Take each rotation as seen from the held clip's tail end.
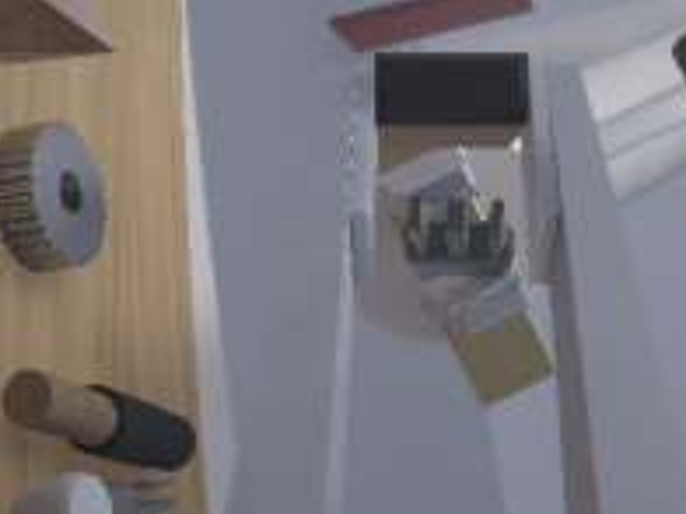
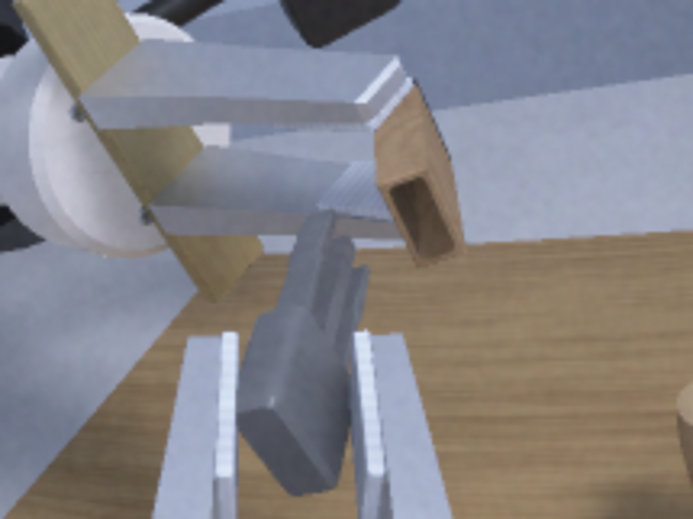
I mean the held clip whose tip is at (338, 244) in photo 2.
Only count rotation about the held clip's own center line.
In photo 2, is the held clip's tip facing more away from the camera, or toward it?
away
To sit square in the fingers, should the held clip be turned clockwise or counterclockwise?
clockwise
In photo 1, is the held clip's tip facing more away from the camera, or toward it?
toward
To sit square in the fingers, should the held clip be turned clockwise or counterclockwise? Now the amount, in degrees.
clockwise, 29°
